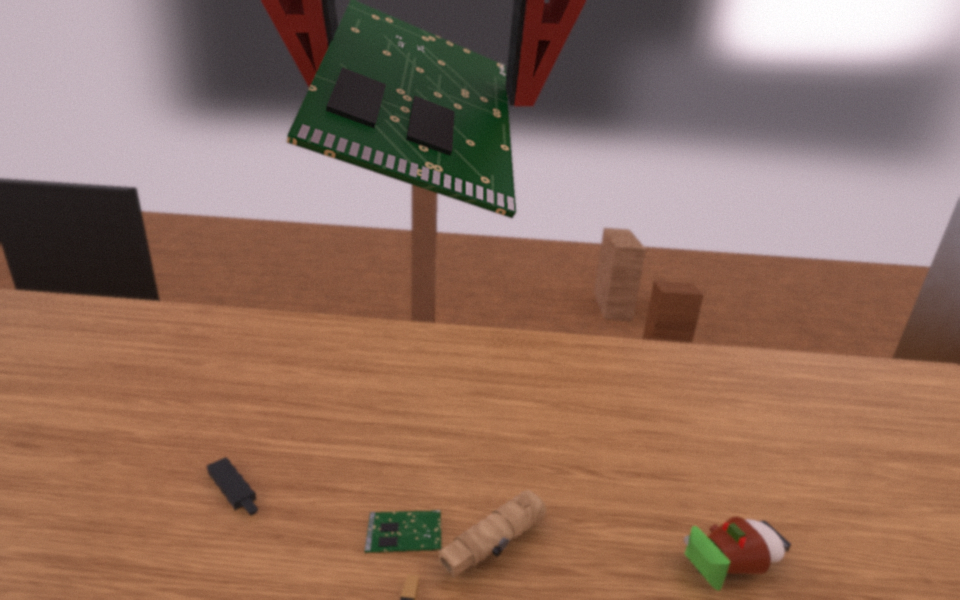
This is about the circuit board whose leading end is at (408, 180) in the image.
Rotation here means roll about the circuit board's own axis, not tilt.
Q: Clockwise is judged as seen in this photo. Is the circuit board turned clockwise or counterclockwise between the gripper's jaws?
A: clockwise
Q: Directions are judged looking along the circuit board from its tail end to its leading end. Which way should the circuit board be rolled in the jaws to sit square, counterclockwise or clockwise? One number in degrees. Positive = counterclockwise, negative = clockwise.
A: -19
